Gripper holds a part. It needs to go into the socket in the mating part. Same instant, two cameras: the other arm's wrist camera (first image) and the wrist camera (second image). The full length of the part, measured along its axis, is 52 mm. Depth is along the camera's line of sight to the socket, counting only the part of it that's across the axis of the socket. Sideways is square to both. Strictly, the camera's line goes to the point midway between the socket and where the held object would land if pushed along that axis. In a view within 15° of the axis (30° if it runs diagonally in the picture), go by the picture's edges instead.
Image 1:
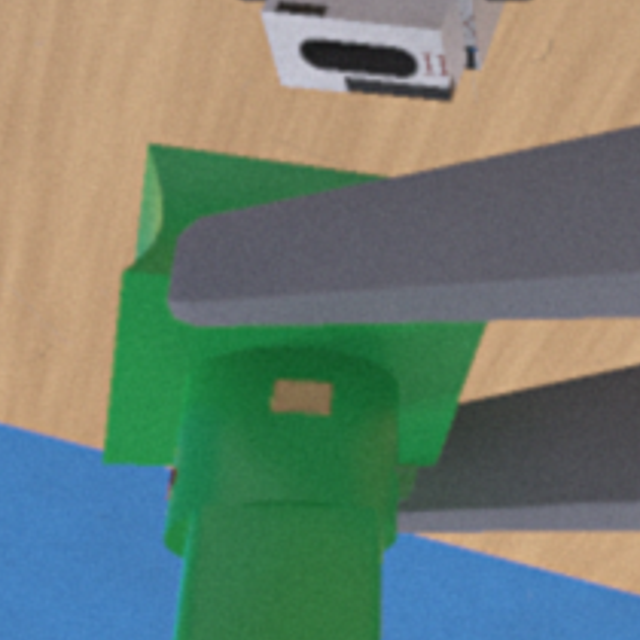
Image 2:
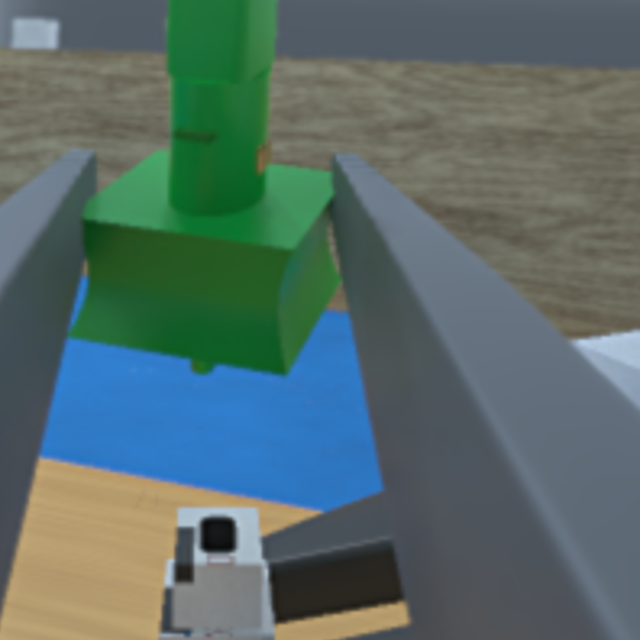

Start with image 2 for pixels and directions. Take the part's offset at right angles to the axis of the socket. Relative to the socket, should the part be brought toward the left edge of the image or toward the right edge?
It should be brought toward the right edge.

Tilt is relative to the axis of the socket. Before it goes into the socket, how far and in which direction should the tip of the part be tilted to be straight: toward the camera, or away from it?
14° toward the camera

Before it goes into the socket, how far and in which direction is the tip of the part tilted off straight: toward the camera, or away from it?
14° away from the camera

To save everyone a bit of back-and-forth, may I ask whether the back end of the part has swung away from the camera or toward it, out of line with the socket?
Toward

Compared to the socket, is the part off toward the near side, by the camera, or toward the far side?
Toward the near side, 1.5 mm.

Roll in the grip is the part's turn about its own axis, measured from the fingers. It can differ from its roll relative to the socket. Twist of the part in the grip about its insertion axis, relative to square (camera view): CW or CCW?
CW

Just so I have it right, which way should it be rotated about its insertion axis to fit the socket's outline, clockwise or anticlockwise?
Anticlockwise

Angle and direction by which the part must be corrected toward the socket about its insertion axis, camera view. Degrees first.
18° counterclockwise

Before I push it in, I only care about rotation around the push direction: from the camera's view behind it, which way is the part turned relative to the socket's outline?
Clockwise
